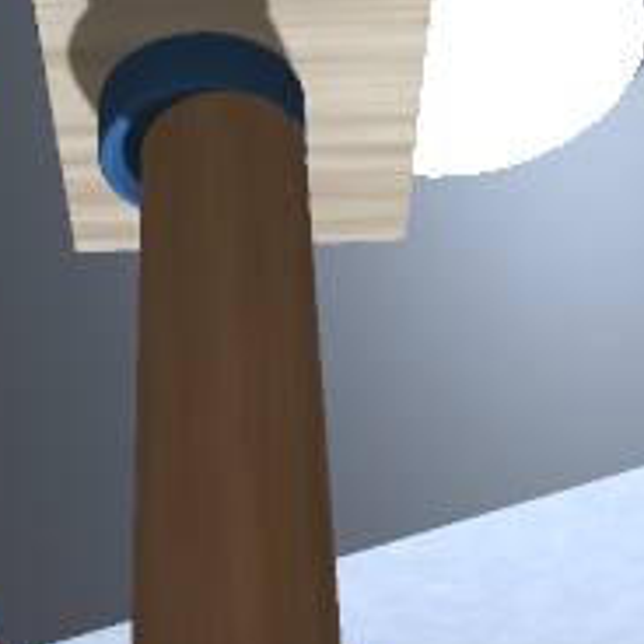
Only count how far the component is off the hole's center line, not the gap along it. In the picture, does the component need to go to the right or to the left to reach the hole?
It needs to go to the left.

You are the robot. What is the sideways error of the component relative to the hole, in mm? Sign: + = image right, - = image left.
+2 mm

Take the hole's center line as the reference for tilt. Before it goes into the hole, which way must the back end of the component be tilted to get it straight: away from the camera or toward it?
The back end must be tilted 7.3° away from the camera.

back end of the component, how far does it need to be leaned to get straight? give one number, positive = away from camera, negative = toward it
+7.3°

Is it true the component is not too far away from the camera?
Yes
